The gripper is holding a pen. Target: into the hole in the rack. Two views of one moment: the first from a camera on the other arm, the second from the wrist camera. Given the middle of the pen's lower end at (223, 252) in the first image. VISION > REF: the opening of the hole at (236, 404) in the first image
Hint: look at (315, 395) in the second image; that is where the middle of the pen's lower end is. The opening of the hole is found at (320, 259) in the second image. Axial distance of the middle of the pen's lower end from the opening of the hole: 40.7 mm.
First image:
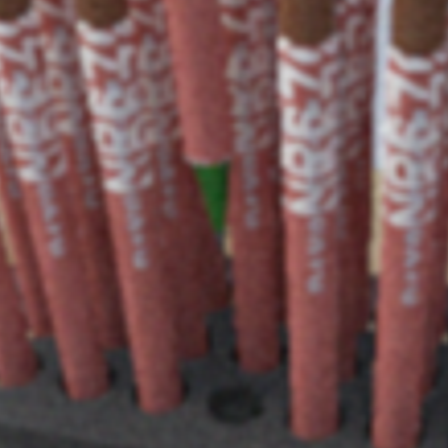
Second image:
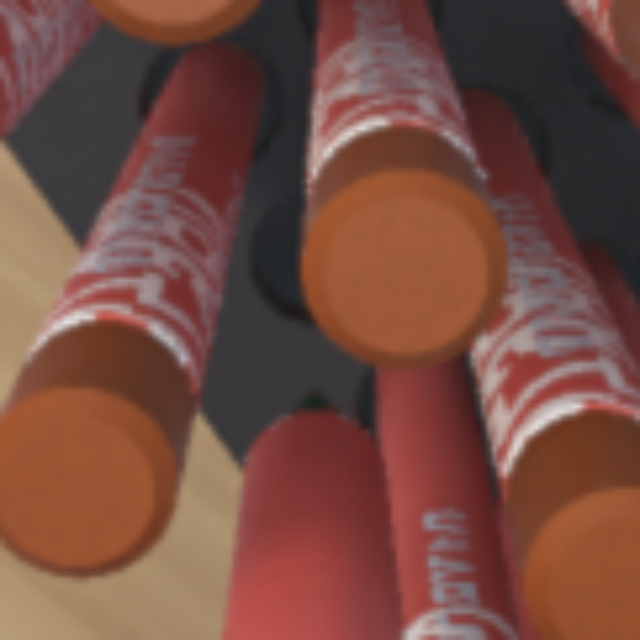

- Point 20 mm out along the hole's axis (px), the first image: (230, 334)
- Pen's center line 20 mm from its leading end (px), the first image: (212, 158)
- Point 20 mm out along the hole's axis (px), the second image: (317, 318)
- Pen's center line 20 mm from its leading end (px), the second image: (315, 473)
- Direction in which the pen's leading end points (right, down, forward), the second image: [0.01, -0.11, 0.99]
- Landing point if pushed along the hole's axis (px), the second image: (320, 258)
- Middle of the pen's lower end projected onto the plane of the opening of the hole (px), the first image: (236, 403)
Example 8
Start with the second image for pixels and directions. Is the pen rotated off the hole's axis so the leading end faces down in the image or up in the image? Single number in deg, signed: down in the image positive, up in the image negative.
3.7
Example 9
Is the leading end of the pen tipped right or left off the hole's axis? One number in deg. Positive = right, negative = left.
-0.5
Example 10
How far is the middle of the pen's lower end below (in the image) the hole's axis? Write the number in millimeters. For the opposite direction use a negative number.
-0.1
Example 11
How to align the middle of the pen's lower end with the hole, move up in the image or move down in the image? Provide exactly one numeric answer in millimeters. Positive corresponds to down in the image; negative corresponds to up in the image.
0.1
